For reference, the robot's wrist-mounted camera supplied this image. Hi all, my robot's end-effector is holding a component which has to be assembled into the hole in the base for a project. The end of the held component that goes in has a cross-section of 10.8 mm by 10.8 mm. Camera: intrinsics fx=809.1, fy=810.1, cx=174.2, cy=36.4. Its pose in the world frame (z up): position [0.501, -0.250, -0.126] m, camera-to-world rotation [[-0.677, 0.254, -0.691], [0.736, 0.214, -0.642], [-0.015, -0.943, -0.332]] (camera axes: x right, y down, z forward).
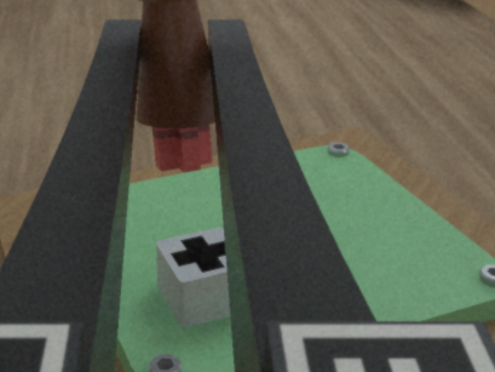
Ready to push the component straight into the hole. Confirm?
No. Swing the component's top 5 deg right and 13 deg toward the camera, pivoting on its bottom. Twist it 3 deg counterclockwise, as seen from its top. Shift the component 0.0035 m right and 0.0017 m away from the camera. Then push it straight in.

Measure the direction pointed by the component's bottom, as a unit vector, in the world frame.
[0.12, 0.21, -0.97]

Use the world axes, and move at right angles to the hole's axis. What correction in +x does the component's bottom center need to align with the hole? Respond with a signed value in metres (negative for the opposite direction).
-0.0036

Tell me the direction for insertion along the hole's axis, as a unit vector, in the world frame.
[0.00, 0.00, -1.00]

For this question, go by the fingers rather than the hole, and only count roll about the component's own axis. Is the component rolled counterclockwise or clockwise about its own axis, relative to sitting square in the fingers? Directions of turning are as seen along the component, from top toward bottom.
counterclockwise

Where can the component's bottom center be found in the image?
[184, 165]

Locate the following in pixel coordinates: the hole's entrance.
[202, 253]

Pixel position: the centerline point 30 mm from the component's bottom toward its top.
[170, 14]

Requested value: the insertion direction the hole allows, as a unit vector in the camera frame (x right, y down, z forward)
[0.02, 0.94, 0.33]

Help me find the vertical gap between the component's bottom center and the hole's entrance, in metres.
0.0215 m

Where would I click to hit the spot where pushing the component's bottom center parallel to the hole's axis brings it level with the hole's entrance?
[185, 258]

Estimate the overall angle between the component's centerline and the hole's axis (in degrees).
14 deg
